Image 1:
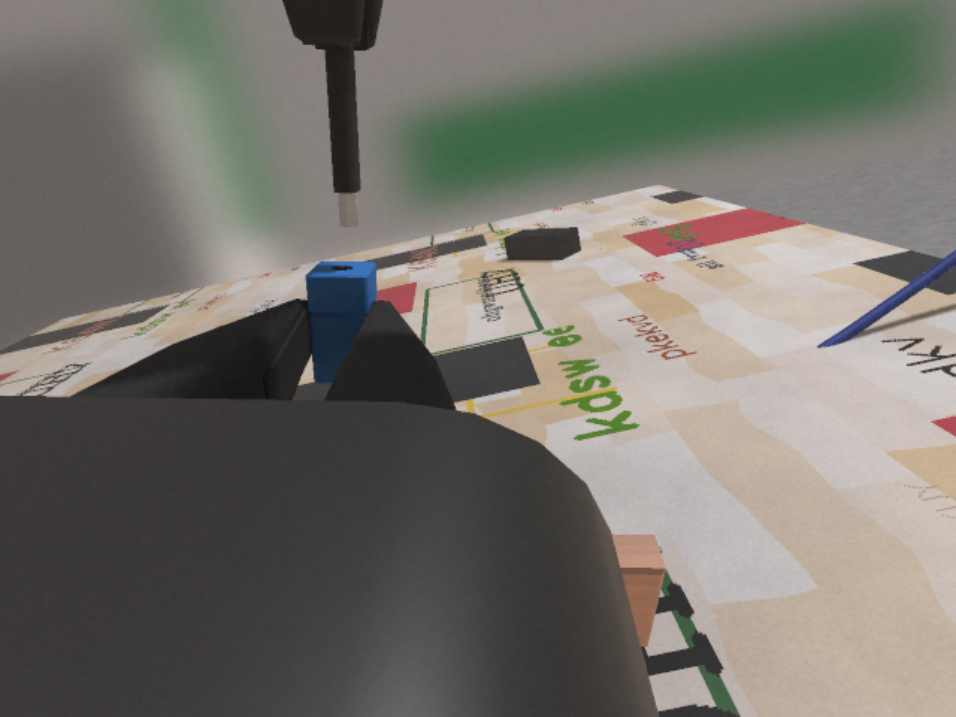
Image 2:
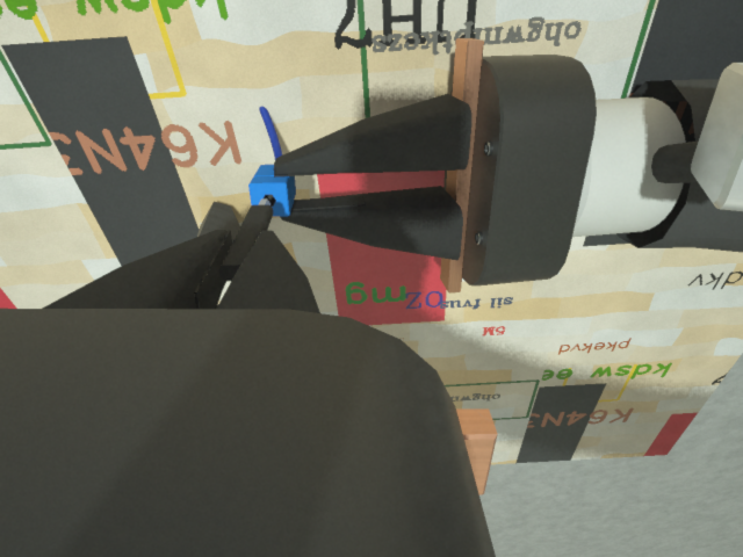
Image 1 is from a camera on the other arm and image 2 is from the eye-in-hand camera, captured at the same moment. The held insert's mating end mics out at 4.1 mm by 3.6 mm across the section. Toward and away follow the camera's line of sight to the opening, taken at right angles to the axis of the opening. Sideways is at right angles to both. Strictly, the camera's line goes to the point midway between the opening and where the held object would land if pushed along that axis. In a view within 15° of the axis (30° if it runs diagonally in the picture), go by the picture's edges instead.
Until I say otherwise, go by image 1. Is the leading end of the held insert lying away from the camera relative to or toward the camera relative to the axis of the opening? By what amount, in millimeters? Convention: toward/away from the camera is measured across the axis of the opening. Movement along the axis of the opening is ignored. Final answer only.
1 mm toward

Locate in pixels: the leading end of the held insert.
(349, 225)

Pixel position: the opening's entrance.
(342, 267)

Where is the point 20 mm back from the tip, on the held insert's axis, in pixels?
(343, 123)

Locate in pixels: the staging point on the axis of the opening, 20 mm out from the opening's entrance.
(336, 171)

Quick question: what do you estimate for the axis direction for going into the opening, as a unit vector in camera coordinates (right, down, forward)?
[-0.02, 0.93, 0.36]

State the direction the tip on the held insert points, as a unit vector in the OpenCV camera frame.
[-0.02, 0.93, 0.37]

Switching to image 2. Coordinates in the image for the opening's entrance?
(269, 200)

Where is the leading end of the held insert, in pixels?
(264, 203)

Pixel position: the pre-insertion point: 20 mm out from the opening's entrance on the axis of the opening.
(259, 221)

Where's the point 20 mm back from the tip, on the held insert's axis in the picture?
(254, 226)

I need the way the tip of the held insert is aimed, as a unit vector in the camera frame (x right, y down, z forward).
[-0.04, -0.49, 0.87]

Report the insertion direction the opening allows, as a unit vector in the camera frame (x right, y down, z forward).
[-0.03, -0.49, 0.87]

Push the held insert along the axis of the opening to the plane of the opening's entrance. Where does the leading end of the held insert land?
(268, 194)

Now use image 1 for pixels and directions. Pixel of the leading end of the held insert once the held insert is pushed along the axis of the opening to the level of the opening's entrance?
(351, 268)
